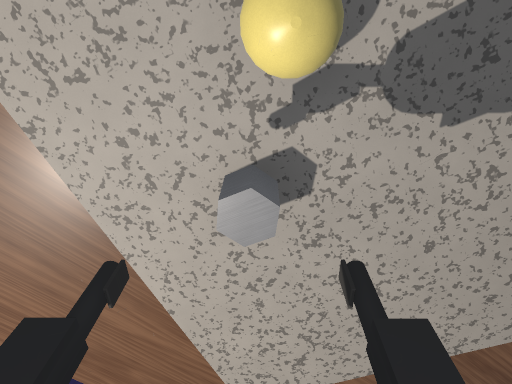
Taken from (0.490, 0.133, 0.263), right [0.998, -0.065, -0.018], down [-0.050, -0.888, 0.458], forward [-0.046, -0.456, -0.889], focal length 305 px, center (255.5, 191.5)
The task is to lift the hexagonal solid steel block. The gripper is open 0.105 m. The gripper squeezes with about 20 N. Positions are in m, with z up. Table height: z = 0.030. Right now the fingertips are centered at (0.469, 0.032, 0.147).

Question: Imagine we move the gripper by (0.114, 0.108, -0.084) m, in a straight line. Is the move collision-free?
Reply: No
